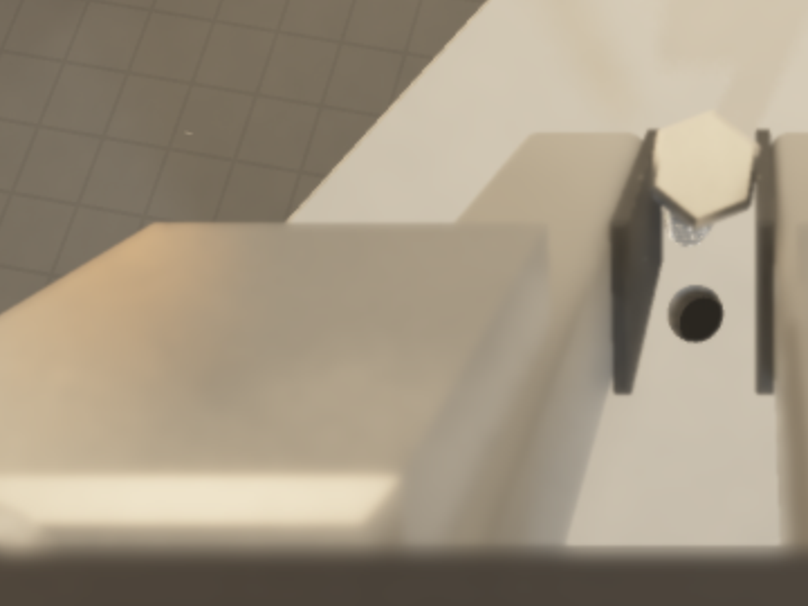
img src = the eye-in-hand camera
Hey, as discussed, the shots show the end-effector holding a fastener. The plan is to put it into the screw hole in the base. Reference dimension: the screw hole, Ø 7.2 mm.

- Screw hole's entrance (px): [695, 313]
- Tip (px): [687, 222]
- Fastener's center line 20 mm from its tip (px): [695, 196]
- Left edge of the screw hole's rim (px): [667, 313]
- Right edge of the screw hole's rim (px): [723, 313]
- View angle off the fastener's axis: 8 degrees
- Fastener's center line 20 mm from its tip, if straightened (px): [676, 195]
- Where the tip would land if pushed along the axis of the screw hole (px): [692, 232]

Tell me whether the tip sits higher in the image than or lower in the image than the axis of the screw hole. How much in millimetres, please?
Higher, 10.3 mm

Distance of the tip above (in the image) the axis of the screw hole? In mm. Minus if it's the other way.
+10.3

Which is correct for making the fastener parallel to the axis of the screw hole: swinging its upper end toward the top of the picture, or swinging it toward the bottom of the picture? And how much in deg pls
0 degrees

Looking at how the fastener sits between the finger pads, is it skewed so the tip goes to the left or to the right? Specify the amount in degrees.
Left, 6 degrees

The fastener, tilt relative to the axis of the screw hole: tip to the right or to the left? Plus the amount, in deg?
Left, 6 degrees
